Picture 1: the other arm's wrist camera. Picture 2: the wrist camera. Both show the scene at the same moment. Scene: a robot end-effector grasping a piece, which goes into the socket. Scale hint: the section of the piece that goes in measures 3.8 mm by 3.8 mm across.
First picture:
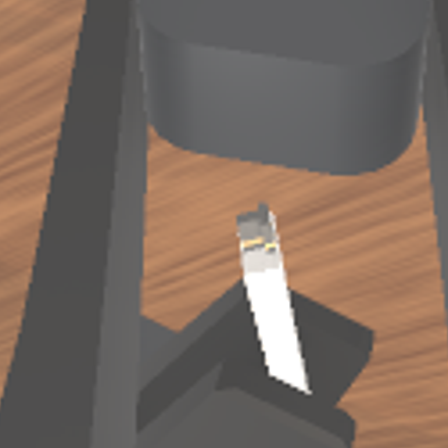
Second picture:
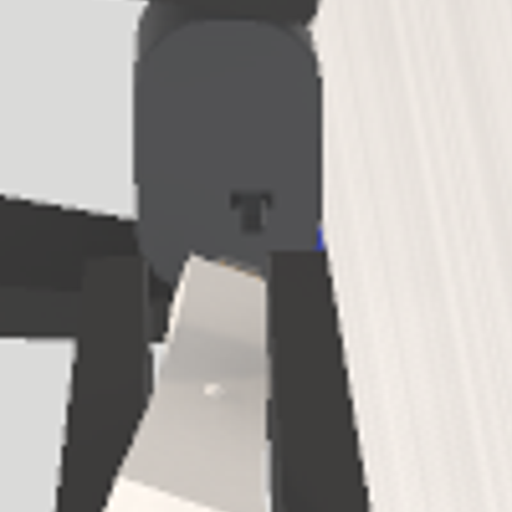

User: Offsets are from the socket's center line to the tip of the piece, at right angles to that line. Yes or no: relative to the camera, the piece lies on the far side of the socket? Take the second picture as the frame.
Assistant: No
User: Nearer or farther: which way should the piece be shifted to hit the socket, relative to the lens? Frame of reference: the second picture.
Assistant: Farther
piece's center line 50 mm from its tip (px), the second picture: [188, 490]
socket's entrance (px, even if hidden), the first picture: [238, 78]
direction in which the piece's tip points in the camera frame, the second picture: [-0.01, -0.10, 0.99]
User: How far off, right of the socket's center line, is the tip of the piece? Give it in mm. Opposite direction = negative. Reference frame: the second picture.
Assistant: -2.4
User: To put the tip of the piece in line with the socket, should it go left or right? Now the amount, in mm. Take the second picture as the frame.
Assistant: right, 2.4 mm
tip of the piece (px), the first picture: [252, 216]
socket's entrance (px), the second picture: [252, 213]
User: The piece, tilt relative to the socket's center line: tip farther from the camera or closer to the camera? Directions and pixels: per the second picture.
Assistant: farther
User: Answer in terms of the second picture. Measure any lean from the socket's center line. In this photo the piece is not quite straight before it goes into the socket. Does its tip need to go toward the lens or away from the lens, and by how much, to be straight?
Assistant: Toward the lens, 12°
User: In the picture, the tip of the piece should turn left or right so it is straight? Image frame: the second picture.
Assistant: left
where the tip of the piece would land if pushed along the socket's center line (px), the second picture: [226, 194]
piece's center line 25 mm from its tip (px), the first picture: [286, 362]
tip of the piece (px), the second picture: [233, 282]
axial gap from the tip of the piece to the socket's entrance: 19.7 mm
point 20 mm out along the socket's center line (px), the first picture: [240, 197]
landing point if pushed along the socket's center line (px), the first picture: [251, 98]
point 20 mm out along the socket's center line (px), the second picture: [263, 304]
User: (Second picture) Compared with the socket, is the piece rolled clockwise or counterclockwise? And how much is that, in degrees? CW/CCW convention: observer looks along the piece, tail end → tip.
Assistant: Can't tell exactly from this view: somewhere between 23 degrees clockwise and 8 degrees counterclockwise. I'd look again from closer, or from another side.
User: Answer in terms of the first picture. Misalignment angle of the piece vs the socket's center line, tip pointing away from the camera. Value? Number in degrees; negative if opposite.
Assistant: 8
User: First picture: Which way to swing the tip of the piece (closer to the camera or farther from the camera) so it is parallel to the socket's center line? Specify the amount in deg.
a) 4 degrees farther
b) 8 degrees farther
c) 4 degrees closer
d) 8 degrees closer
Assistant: d
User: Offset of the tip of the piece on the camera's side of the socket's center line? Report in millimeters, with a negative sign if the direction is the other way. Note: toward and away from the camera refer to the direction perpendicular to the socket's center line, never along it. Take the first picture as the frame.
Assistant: 3.0
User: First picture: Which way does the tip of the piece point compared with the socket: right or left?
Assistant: Left
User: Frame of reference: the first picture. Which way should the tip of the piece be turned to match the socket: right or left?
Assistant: Right
